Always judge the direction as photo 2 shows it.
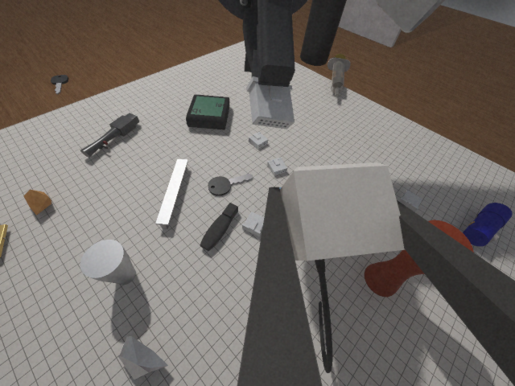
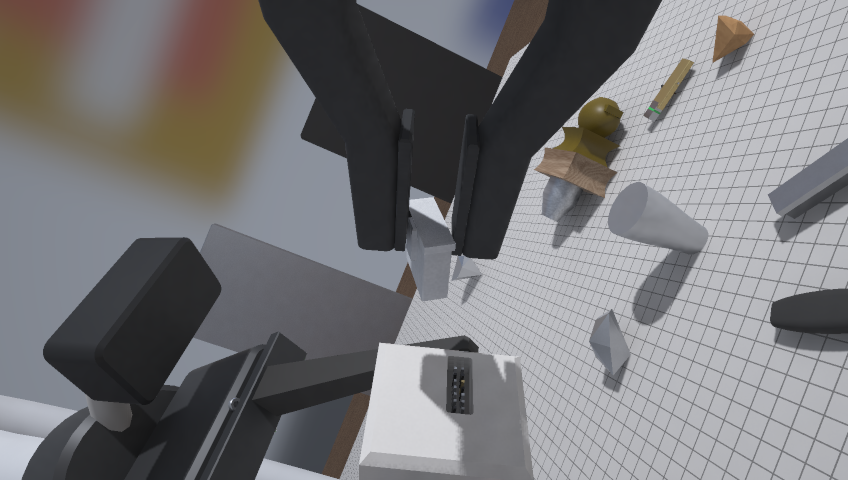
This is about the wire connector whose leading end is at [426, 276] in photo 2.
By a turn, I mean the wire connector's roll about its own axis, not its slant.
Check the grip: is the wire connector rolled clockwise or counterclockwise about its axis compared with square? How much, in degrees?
Counterclockwise, 16.6°

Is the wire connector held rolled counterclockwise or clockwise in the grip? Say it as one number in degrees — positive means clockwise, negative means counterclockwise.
-16.6

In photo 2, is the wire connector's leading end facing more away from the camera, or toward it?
Away
